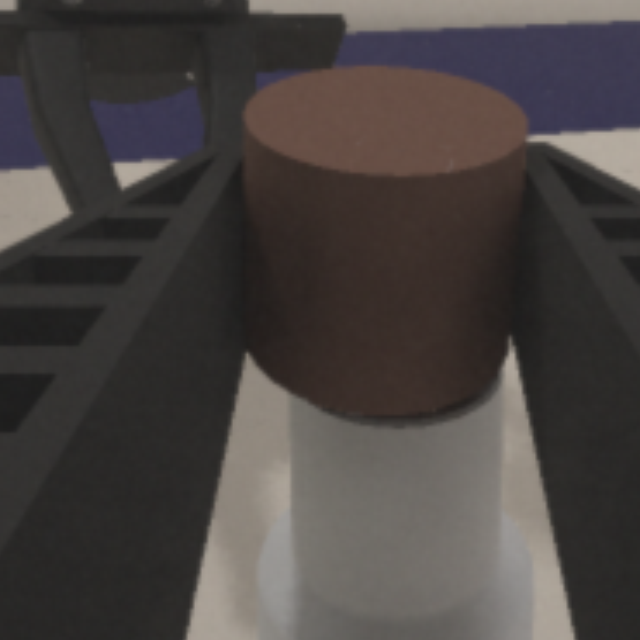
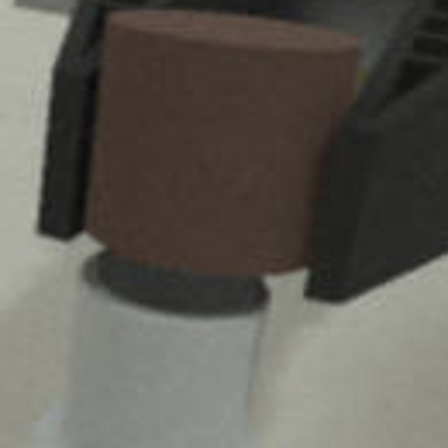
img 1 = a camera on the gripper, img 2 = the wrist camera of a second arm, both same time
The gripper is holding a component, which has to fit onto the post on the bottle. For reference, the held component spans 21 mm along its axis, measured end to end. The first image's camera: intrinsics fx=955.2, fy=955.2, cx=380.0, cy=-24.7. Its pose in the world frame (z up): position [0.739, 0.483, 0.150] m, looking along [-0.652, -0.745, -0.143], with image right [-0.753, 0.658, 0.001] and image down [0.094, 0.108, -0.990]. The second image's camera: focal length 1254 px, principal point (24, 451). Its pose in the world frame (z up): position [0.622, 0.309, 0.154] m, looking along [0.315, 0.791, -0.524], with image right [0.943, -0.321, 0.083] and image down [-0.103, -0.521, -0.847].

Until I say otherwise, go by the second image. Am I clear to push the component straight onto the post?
No. Swing the component's top 6° nearer to the camera, pivoting on its leading end. Move the component 2 mm to the left and 1 mm nearer to the camera. Then guide it straight on.
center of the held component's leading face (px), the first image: (376, 326)
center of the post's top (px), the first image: (396, 358)
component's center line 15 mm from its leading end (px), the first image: (383, 179)
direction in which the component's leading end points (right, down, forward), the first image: [-0.04, 0.97, 0.24]
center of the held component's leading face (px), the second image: (202, 240)
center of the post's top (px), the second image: (174, 279)
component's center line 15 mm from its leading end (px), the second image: (224, 95)
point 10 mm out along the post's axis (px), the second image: (189, 189)
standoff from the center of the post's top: 4 mm
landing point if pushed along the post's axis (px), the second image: (196, 277)
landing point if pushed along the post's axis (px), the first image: (376, 368)
